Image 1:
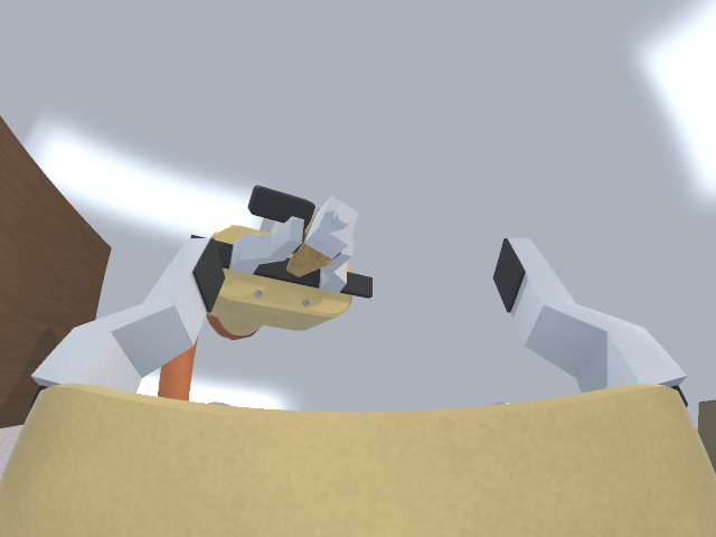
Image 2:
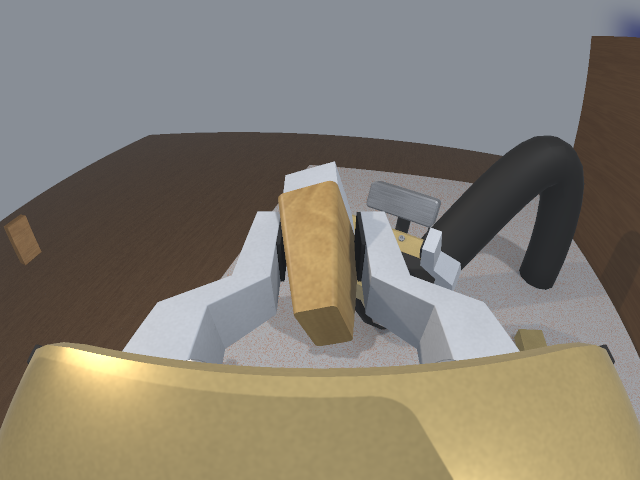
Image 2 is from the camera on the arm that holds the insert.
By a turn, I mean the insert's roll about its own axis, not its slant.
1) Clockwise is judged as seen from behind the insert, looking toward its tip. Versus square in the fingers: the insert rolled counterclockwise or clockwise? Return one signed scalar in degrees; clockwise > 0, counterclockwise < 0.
-17

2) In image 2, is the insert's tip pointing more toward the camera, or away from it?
Away
